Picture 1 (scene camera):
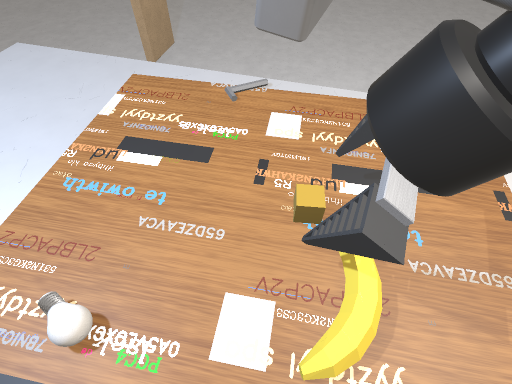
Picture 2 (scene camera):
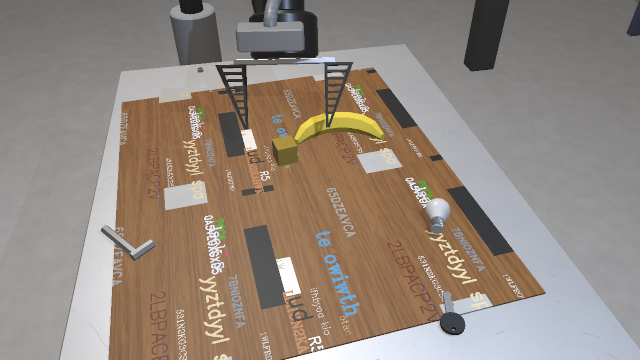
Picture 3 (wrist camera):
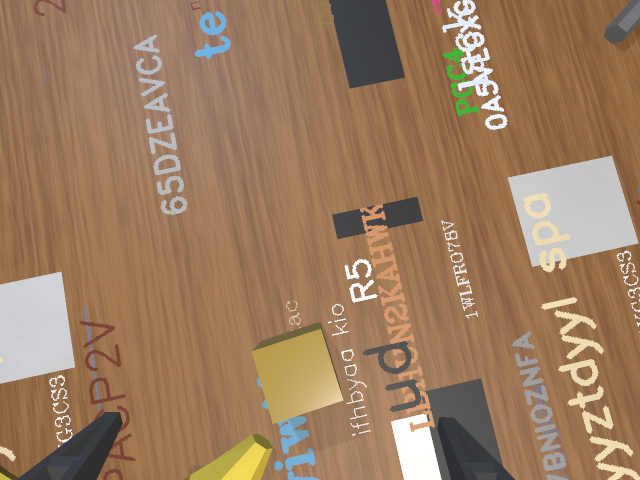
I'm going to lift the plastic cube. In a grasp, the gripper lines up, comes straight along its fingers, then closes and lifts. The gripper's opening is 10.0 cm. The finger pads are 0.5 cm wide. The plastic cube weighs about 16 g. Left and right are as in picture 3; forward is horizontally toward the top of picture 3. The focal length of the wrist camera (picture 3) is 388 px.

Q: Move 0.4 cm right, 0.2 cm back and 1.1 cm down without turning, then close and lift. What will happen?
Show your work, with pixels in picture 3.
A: Open fingertips: [149, 413] and [439, 418]
Their height above the table: 3.0 cm
Way in: clear.
Between the pads: nothing. They close 0.2 cm short of it.
Answer: The fingers miss it, and close on air.
